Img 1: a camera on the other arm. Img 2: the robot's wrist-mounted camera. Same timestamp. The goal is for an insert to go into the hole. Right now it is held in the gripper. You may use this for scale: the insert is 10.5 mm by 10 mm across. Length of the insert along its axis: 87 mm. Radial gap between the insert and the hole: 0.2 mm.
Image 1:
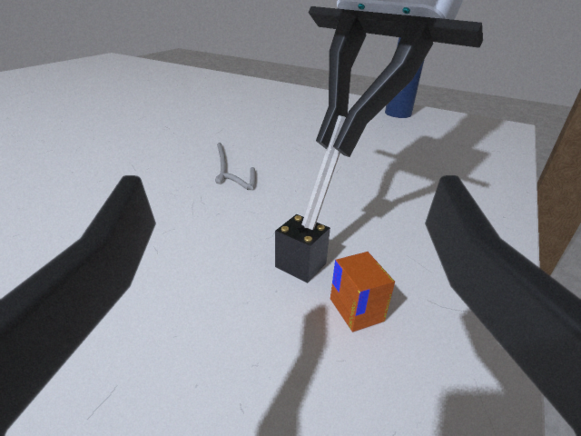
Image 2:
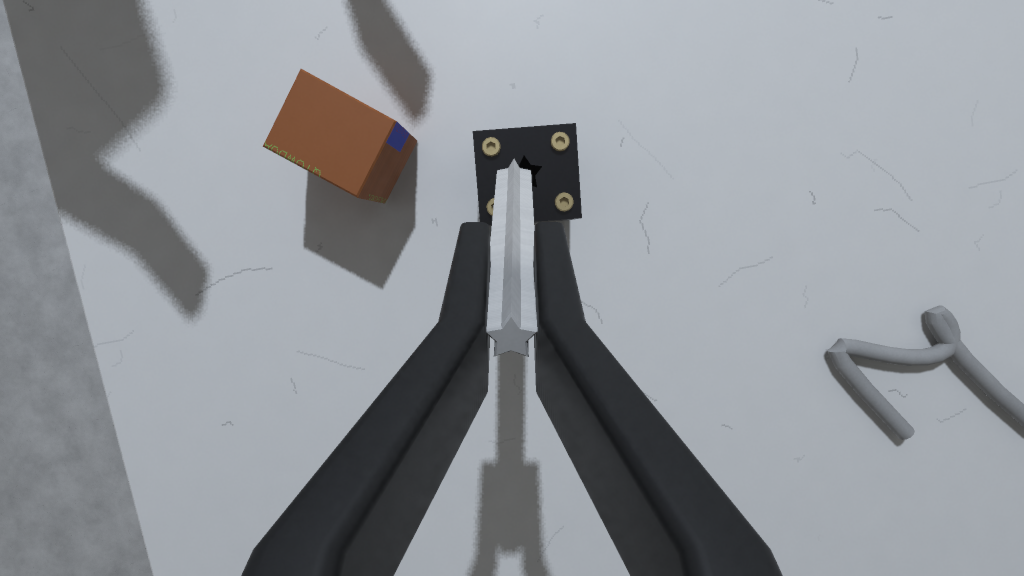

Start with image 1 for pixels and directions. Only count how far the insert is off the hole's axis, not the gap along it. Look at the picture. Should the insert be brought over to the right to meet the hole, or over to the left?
left
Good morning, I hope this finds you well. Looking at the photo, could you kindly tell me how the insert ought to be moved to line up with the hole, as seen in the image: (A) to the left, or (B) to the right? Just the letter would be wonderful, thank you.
A
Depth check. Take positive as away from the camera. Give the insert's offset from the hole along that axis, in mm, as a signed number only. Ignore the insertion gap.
-1.3
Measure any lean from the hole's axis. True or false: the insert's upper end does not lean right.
false
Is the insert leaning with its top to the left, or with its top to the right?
Top to the right
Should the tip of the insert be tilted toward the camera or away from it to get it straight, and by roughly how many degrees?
Away from the camera, 20°
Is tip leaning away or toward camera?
toward
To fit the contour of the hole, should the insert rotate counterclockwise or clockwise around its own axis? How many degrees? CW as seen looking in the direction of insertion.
Counterclockwise, 4 deg
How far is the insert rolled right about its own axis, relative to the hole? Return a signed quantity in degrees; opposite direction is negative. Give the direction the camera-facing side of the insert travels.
-4
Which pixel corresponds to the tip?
(308, 227)
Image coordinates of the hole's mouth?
(303, 229)
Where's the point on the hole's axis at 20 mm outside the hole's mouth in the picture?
(304, 208)
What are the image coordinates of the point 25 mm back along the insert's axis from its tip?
(318, 197)
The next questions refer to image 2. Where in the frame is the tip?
(514, 175)
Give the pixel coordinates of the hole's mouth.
(525, 173)
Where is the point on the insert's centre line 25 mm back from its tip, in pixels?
(513, 206)
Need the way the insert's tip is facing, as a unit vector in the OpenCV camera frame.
[0.01, -0.51, 0.86]
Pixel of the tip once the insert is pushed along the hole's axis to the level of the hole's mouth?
(514, 176)
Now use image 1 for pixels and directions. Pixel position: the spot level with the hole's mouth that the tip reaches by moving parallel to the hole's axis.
(307, 230)
